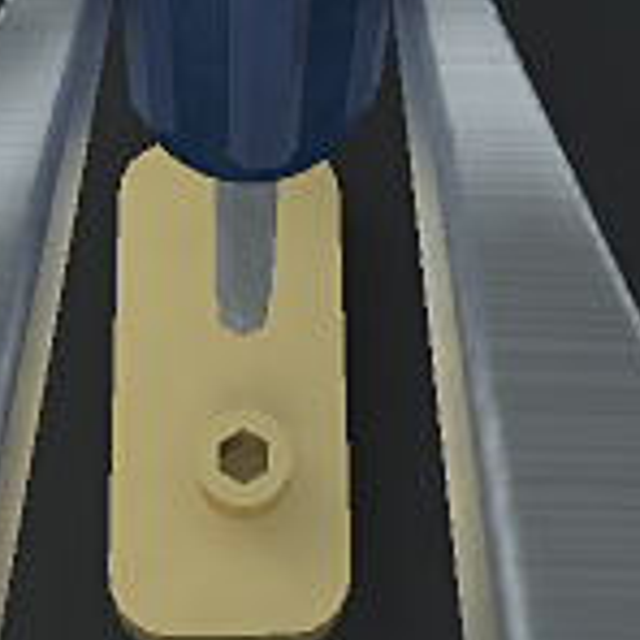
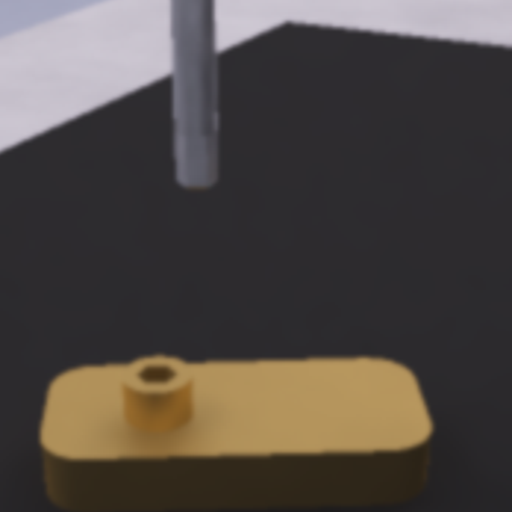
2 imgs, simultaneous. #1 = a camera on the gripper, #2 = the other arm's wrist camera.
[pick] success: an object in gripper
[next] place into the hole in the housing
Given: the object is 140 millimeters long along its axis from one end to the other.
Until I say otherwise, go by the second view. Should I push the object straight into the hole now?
No. Turn the object 2.2° counterclockwise, as seen from its back end. Move the object 9.5 mm left. Then push it straight in.
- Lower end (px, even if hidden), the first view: [242, 311]
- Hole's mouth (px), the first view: [243, 456]
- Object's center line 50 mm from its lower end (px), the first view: [246, 173]
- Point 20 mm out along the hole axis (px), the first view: [245, 420]
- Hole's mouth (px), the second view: [156, 374]
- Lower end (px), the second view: [197, 182]
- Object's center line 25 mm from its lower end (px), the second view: [193, 46]
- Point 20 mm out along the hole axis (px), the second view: [152, 286]
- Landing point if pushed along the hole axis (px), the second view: [202, 371]
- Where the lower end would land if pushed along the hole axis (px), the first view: [239, 395]
